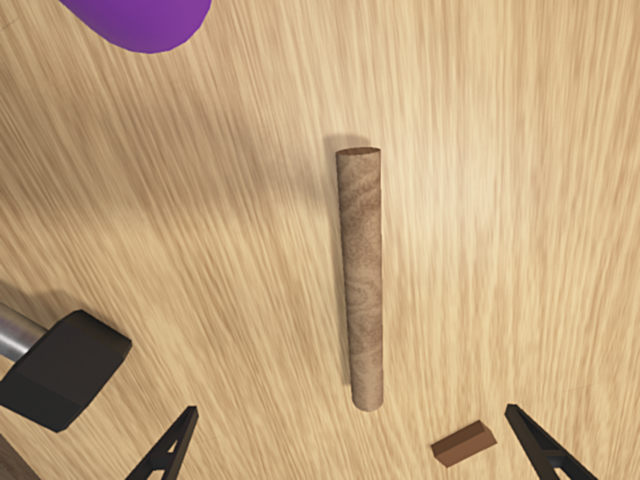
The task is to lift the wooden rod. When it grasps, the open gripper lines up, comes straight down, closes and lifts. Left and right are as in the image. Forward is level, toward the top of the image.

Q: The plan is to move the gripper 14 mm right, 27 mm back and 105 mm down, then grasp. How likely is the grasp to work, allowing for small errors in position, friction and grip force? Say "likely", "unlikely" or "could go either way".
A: likely
